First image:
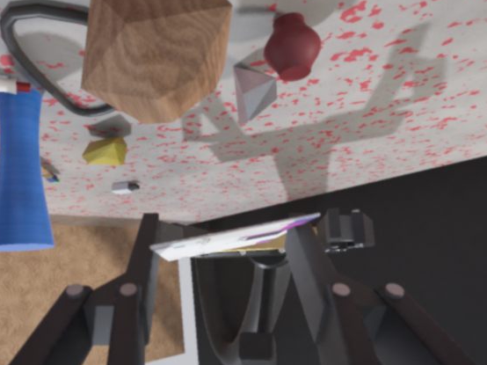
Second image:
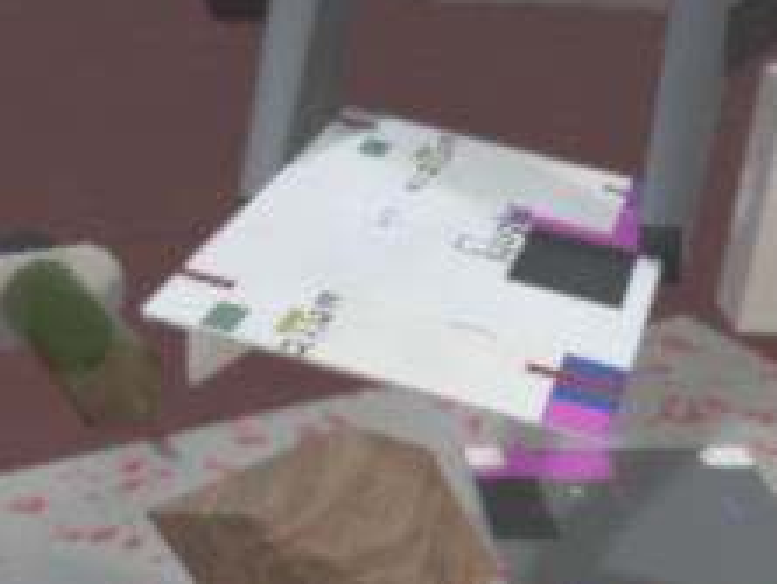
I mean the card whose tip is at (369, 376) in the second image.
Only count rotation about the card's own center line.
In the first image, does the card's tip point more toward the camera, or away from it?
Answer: away
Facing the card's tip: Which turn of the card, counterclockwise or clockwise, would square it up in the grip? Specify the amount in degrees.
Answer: counterclockwise, 11°
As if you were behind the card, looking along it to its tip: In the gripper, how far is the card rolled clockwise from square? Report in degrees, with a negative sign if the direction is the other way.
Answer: -11
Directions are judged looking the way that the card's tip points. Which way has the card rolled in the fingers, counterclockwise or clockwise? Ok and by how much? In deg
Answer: counterclockwise, 11°
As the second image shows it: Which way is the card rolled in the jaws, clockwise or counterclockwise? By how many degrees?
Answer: clockwise, 11°
